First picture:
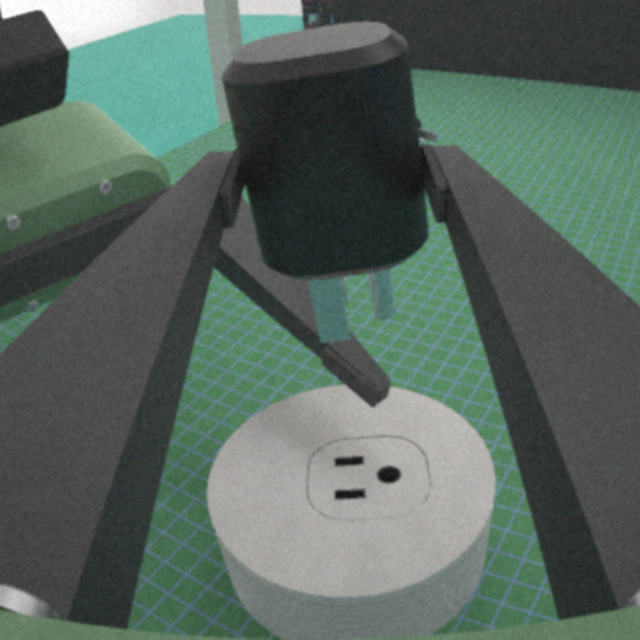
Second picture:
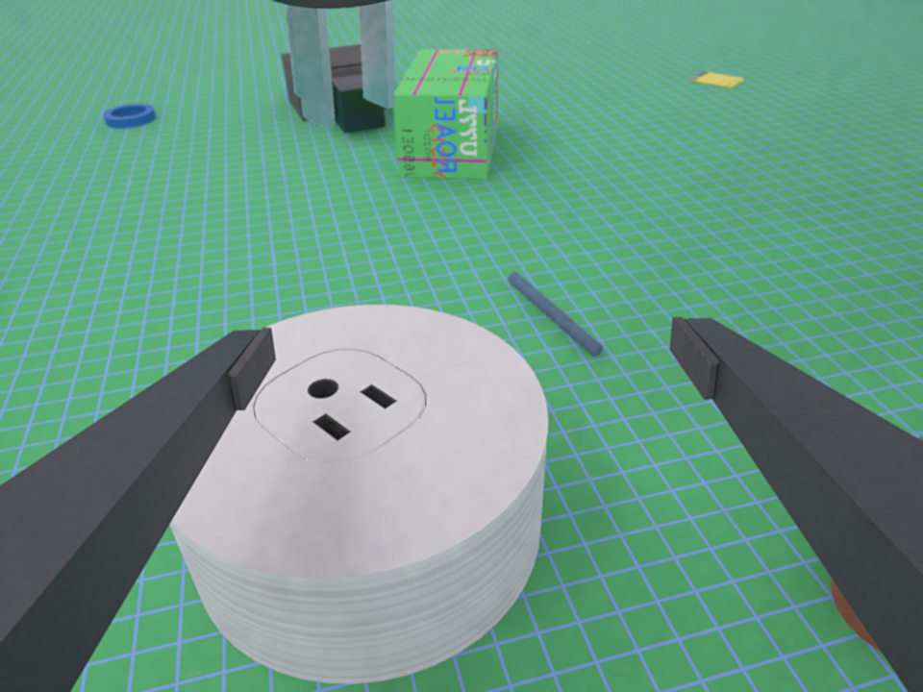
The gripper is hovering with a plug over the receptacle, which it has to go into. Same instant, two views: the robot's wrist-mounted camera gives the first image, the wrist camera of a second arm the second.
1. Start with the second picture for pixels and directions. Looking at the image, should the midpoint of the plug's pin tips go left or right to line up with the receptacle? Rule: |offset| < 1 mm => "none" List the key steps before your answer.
Lower end at (330, 104), receptacle at (340, 400)
Gap along the axis ≈ 60.9 mm
Pushed straight in, it lands at (367, 382)
Its miss has a component of 29.8 px right
Scale that way ≈ 4.66 px/mm
Offset = 29.8 / 4.66 = 6.4 mm
Answer: Left
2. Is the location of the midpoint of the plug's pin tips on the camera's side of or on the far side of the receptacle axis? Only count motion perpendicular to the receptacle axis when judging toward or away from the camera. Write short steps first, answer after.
The second picture: lower end at (330, 104), receptacle at (340, 400)
The first picture: lower end at (358, 319), receptacle at (368, 476)
Let g be the gap along the axis, d the offset away from the second picture's camera, and s the offset to the right in the second picture
s ≈ 6.4 mm
In the second picture it looks 49.2 mm out along the axis: 0.76 g + 0.65 d - 0.02 s = 49.2
In the first picture it looks 34.2 mm out along the axis: 0.66 g - 0.42 d - 0.62 s = 34.2
Solving: g = 60.8 mm, d = 4.7 mm
Answer: Far side
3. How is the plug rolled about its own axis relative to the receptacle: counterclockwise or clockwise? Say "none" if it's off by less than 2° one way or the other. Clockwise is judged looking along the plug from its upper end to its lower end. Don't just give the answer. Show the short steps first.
Across its lower end, its midline runs from (295, 115) to (362, 94)
Matched to the receptacle, that would run from (295, 115) to (362, 94)
So it's rolled about 0°
Answer: none
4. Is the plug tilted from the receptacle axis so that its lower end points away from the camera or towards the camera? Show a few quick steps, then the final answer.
Lower end at (330, 104)
10 mm back along its center line: (325, 42)
If it were straight, that would be at (321, 41)
The difference has a component of 1.0 px towards the camera
At about 1.57 px/mm, that's 1.0 / 1.57 = 0.6 mm
Its upper end leans asin(0.6 / 10) = 3° that way, so its lower end points away from the camera
Answer: Away
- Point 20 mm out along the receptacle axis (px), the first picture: (365, 427)
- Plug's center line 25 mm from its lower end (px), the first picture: (341, 218)
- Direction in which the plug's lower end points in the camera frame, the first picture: [0.16, 0.91, 0.39]
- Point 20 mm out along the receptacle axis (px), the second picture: (327, 323)
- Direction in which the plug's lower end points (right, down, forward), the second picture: [-0.04, 0.77, 0.64]
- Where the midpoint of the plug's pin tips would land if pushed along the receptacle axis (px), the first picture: (369, 496)
